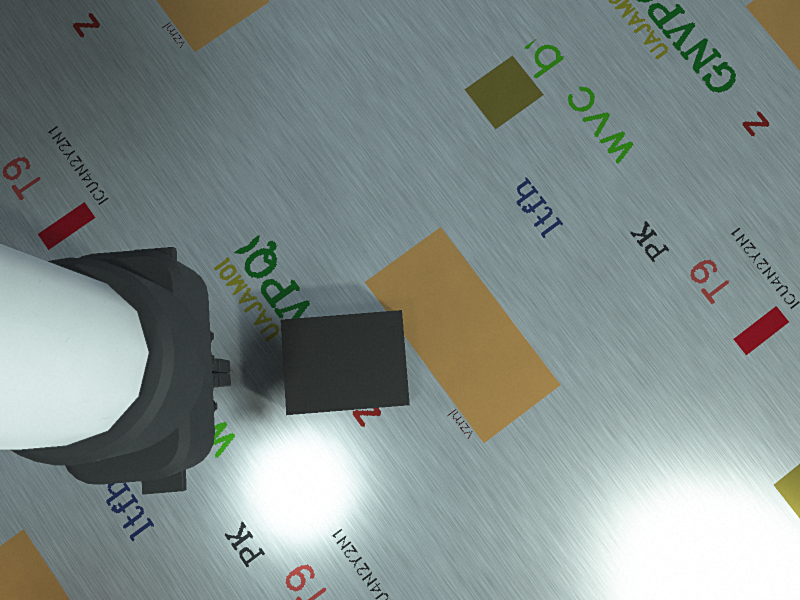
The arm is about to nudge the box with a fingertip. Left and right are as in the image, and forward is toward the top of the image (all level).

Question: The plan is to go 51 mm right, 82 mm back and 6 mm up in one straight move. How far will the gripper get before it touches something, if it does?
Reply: All the way
